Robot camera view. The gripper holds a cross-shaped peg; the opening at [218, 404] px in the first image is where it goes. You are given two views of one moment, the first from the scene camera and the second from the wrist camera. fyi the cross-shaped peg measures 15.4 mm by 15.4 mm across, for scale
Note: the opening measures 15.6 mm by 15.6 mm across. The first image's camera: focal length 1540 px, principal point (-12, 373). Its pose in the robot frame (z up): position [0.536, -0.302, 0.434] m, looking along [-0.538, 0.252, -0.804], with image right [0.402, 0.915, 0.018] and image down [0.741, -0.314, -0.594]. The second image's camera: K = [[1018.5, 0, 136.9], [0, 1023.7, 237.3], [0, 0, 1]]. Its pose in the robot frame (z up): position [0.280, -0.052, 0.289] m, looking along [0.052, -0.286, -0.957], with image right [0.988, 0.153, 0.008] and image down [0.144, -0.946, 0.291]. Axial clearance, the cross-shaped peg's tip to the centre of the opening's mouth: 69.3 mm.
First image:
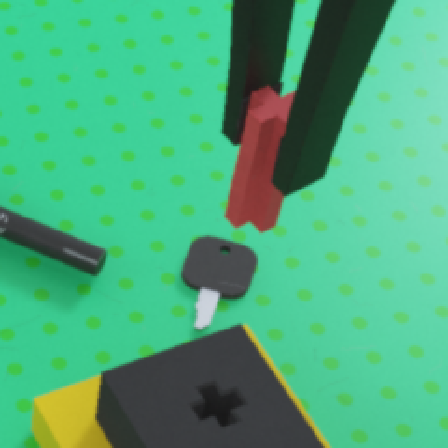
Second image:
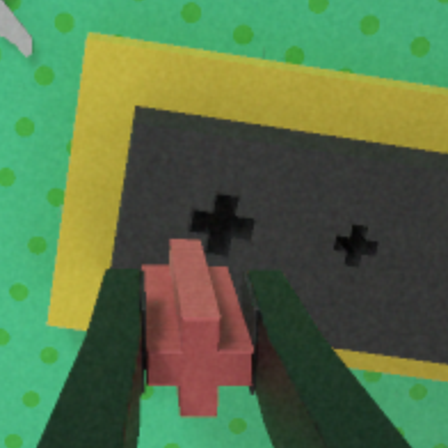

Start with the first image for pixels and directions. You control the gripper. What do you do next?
Turn the cross-shaped peg 8° clockwise, as seen from its tail end. Shift the cross-shaped peg 3.2 mm right and 16.6 mm towards the camera. Then slide it straight in.
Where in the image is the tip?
(251, 213)
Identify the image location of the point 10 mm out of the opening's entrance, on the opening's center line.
(222, 385)
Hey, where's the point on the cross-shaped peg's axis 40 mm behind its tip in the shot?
(278, 108)
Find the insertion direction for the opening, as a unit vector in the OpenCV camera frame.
[-0.02, 0.59, 0.80]
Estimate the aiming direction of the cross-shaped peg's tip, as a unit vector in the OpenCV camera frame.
[-0.04, 0.60, 0.80]
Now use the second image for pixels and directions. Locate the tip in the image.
(184, 279)
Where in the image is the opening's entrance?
(222, 226)
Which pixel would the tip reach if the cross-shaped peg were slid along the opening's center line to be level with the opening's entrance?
(169, 186)
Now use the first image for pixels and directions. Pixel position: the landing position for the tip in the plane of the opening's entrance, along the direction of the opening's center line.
(217, 361)
